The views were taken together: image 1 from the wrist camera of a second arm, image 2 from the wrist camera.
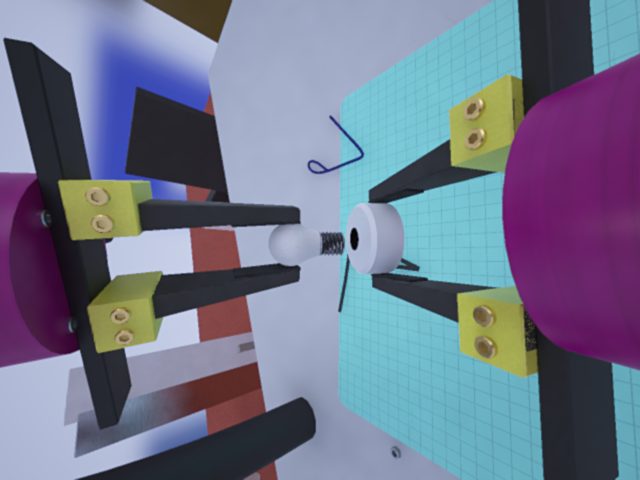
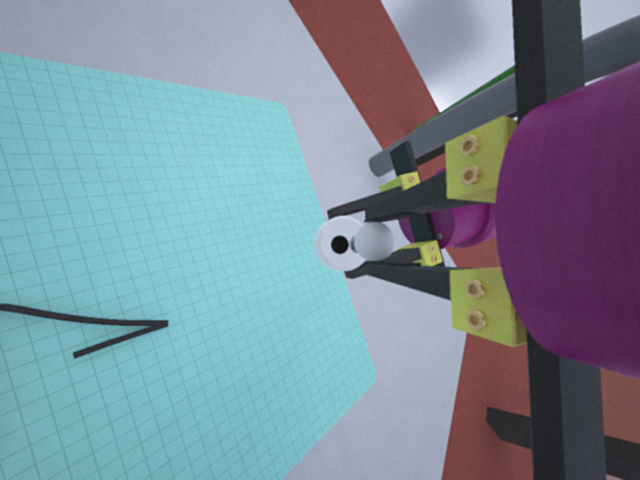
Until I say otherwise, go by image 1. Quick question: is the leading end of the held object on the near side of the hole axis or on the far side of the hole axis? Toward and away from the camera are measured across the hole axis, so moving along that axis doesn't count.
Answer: Near side
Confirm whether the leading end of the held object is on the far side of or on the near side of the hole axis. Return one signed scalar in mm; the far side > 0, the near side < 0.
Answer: -8.5
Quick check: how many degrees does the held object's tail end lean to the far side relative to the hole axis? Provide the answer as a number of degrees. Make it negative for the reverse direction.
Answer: 2
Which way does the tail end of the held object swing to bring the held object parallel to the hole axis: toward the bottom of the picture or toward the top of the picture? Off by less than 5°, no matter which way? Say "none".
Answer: none
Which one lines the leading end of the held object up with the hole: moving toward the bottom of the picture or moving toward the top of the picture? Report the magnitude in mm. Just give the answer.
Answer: Up, 2.2 mm
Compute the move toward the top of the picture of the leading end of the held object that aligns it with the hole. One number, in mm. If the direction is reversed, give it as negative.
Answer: 2.2
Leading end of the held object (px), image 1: x=341, y=243
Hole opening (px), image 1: x=354, y=239
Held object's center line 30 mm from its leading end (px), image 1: x=280, y=243
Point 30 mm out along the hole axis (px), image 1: x=299, y=240
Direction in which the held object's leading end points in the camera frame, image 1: [0.98, 0.00, 0.20]
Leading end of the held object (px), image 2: x=358, y=244
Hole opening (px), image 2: x=339, y=244
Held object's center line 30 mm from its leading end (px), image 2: x=378, y=240
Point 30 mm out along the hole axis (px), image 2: x=357, y=242
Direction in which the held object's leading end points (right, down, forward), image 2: [-0.18, 0.06, 0.98]
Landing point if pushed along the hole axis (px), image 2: x=352, y=244
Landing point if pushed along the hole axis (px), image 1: x=360, y=243
